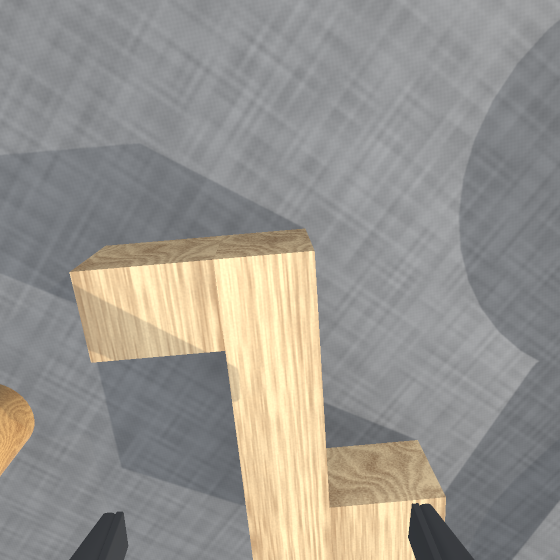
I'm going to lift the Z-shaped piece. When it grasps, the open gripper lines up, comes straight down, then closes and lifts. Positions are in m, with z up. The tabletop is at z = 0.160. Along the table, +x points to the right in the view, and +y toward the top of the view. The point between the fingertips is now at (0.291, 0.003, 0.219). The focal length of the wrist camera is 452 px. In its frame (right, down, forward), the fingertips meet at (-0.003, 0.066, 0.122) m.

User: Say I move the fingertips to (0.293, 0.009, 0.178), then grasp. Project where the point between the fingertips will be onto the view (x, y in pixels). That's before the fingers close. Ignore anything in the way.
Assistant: (272, 413)

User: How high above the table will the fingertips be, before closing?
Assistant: 0.018 m

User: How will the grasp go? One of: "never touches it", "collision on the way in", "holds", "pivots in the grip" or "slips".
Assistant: holds
